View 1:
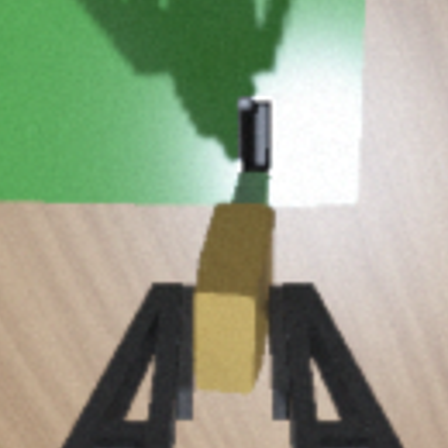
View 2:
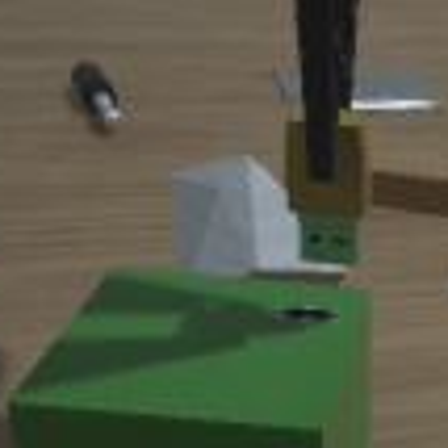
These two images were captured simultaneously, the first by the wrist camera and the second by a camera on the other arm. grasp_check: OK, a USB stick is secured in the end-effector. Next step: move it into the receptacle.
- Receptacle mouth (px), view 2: (308, 314)
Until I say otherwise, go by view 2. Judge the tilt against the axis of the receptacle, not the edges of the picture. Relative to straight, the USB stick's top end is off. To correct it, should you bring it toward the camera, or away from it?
away
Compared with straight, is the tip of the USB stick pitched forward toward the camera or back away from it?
The tip is pitched back away from the camera.
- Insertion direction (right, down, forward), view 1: [0.02, -0.29, 0.96]
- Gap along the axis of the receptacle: 13 mm
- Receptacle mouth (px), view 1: (255, 137)
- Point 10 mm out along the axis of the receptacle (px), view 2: (307, 271)
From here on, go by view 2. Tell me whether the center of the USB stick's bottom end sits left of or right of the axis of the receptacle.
Right
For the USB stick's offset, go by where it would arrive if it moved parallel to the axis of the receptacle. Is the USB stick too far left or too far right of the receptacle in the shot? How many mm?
Right, 5 mm
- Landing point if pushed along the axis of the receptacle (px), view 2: (330, 317)
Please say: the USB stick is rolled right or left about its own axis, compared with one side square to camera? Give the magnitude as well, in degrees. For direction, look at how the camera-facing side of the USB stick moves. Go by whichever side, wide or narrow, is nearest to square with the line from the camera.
Unclear from this view: probably between 18° left and 16° right. I'd look again from closer, or from another side.
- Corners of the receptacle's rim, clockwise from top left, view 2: (282, 307), (338, 312), (334, 321), (278, 316)
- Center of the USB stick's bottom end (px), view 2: (330, 259)
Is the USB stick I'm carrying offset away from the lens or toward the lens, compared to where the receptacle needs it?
It's offset toward the lens.
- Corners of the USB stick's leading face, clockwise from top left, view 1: (238, 170), (271, 172), (270, 247), (238, 245)
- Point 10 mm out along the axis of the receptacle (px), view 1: (257, 167)
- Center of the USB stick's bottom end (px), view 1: (254, 209)
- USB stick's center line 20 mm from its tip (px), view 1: (237, 289)
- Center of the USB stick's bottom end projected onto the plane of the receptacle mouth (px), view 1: (253, 167)
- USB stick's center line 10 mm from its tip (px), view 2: (329, 216)
